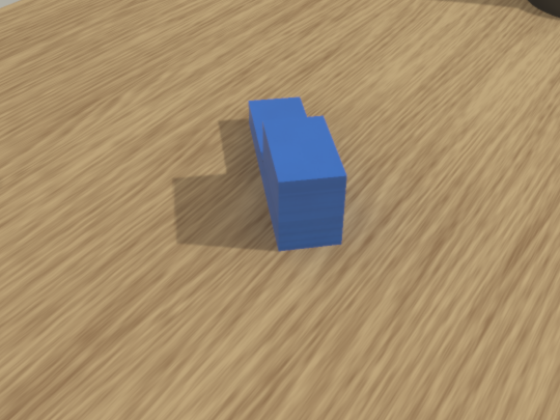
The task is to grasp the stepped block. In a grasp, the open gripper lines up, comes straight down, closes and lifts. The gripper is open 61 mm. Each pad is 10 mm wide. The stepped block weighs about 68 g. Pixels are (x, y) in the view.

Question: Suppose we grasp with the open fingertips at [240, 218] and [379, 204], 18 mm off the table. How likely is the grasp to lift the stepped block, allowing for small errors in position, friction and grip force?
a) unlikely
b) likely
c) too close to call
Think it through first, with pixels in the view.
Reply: Way in: clear.
The fingers overlap it by 20 mm from their tips.
Width at the pads: 27 mm
Once gripped, the pads press on it head-on.
Weight: about 68 g
Center of mass: [294, 166], 38 mm horizontally from the middle of where it's gripped
The pads can hold that.
Answer: b
